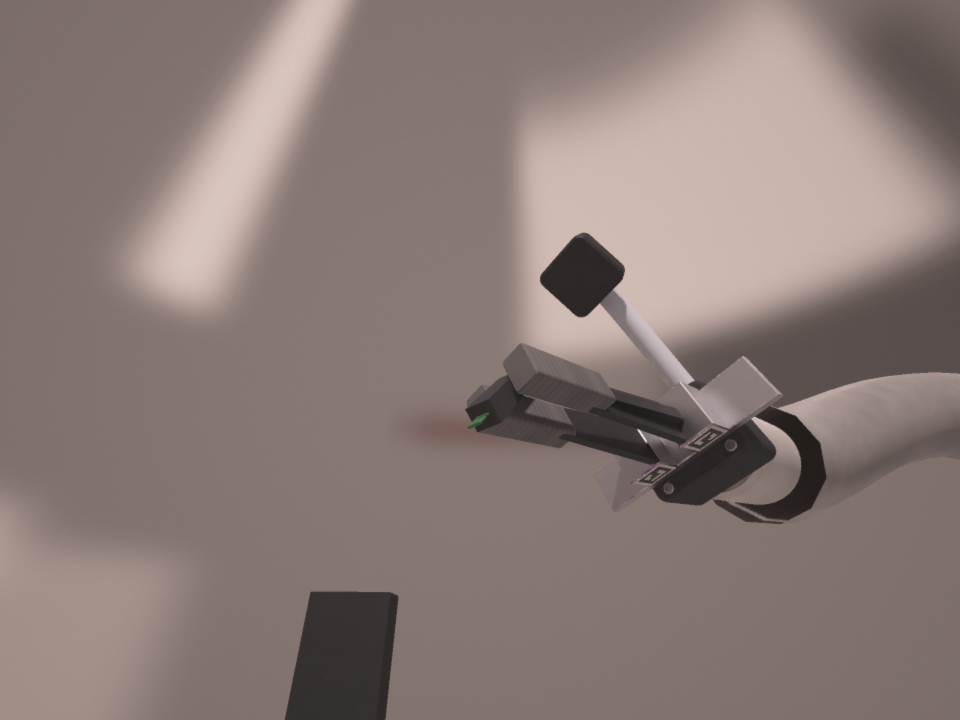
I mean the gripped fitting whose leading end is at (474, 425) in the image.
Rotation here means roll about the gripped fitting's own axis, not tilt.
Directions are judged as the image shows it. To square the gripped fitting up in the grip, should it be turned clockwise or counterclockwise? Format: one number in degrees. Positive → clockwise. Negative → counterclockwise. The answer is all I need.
-20
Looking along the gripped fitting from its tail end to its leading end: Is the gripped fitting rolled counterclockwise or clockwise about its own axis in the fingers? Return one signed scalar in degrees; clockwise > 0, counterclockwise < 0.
-20
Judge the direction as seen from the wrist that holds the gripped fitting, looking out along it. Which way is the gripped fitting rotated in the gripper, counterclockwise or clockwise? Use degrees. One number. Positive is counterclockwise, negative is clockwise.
20
